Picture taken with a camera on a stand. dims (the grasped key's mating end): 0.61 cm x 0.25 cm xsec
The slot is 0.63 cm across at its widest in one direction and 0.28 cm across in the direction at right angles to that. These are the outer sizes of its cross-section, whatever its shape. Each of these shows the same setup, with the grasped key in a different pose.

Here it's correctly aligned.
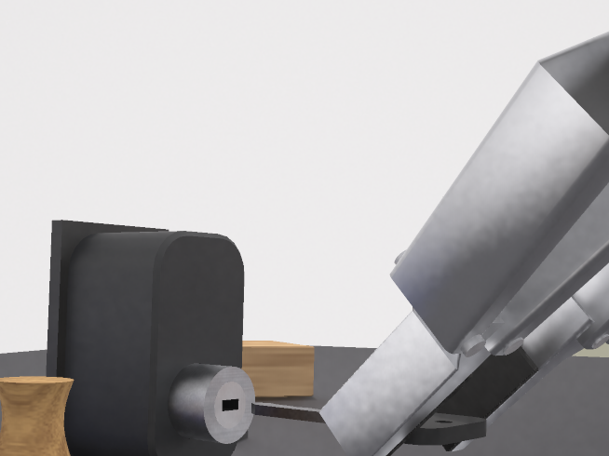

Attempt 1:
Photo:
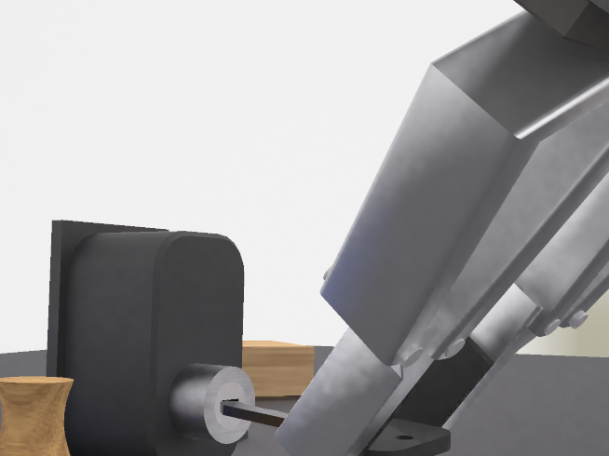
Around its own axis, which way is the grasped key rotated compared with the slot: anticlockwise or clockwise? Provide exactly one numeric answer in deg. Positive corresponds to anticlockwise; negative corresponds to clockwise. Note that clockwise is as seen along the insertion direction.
5

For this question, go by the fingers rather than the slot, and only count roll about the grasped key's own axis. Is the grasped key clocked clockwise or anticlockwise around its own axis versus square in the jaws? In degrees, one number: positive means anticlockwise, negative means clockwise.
0

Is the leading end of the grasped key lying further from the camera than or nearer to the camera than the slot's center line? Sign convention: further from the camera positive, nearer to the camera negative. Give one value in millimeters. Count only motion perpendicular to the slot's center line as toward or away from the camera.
-6.7

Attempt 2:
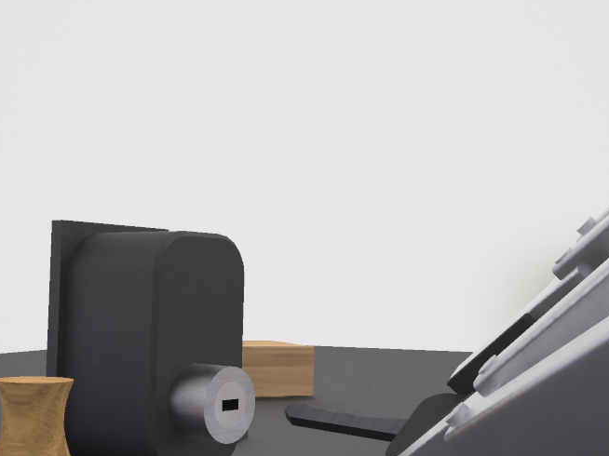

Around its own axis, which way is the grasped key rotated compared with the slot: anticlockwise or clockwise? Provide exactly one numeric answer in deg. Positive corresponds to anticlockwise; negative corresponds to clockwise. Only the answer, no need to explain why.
30

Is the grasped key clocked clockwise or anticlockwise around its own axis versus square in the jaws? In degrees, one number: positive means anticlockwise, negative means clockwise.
0

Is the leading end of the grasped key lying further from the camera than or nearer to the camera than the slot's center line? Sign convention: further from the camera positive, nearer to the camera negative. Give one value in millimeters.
0.0

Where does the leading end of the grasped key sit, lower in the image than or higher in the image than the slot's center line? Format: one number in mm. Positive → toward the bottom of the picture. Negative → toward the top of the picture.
0.1

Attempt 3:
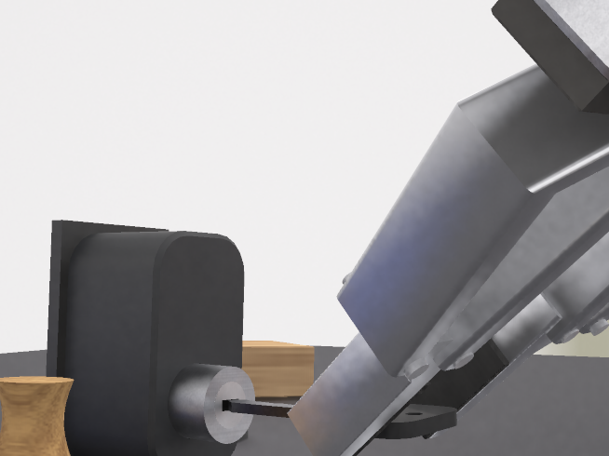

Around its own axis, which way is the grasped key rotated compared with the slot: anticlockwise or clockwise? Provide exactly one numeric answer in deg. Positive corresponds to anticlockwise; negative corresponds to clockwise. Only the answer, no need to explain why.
3

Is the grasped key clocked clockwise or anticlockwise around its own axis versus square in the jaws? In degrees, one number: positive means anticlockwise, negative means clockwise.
-2

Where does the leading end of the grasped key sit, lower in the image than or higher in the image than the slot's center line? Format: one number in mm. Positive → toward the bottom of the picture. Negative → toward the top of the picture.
0.0

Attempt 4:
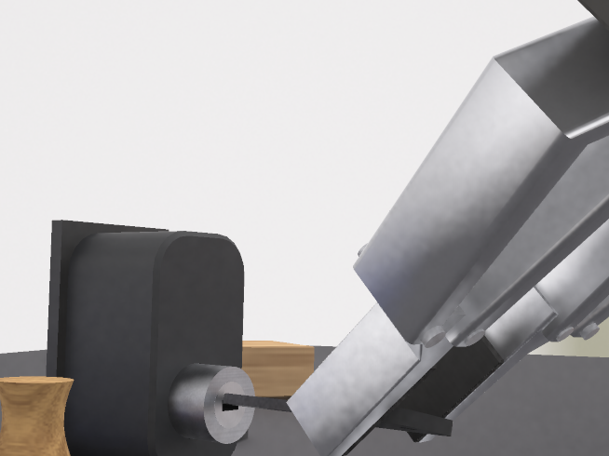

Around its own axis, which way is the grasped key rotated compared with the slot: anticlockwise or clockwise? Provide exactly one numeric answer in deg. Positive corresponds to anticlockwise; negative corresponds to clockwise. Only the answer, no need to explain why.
-11

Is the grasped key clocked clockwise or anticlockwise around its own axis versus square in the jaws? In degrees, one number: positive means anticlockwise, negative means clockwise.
-11

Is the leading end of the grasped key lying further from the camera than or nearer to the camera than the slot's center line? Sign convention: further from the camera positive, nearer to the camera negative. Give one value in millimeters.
-2.5

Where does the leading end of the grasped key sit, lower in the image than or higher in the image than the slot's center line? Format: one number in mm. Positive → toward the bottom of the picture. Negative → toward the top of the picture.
-1.4

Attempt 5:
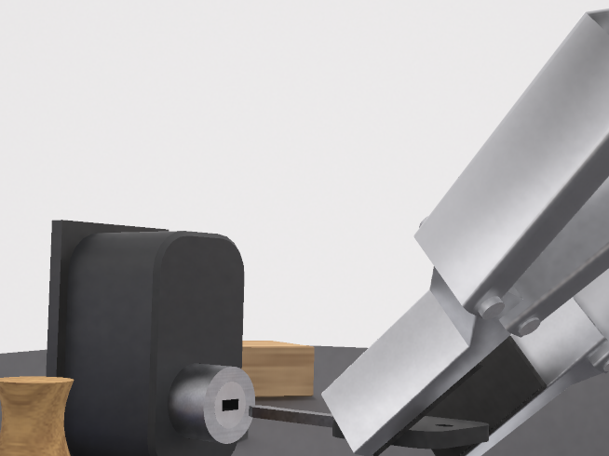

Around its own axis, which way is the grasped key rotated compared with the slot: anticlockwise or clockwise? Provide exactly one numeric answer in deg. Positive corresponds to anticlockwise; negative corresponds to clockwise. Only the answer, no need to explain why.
-1

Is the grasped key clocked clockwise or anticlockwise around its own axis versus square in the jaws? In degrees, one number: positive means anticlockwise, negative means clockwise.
11

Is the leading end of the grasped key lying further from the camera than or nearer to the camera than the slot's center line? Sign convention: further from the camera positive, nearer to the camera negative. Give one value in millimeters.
-4.9

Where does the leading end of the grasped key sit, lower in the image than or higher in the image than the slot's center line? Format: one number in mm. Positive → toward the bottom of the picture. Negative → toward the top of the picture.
0.7

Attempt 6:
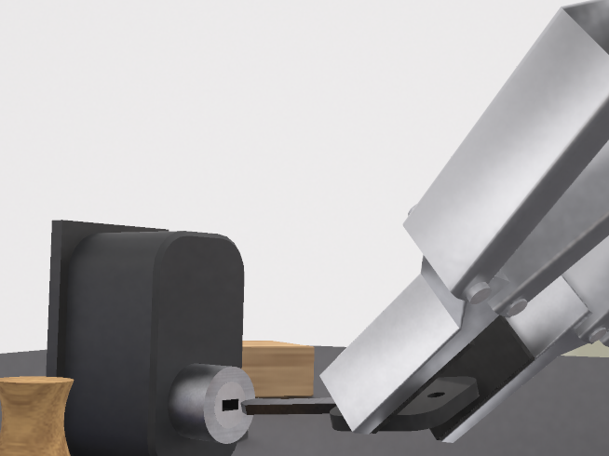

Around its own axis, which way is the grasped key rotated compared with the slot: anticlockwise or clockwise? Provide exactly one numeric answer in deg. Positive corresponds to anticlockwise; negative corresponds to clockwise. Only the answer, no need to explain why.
14

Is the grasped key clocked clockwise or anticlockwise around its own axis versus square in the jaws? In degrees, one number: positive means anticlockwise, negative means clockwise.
23

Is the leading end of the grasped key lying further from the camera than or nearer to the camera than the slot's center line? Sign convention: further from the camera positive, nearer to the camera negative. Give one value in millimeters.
-2.3

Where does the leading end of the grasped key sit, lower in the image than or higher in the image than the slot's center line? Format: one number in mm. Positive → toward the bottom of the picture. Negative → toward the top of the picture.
0.0

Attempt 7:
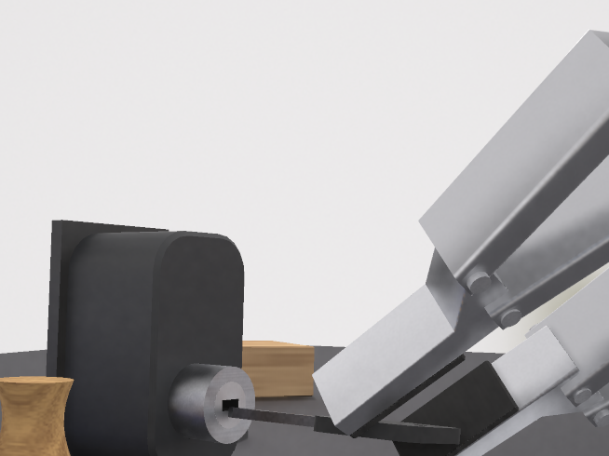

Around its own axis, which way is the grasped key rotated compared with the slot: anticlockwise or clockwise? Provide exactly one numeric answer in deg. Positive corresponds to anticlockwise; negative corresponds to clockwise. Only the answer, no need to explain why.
-7

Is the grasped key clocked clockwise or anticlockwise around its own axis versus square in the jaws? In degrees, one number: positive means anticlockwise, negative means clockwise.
20

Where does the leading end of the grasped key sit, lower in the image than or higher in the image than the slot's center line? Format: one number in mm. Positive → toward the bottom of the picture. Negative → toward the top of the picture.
1.8
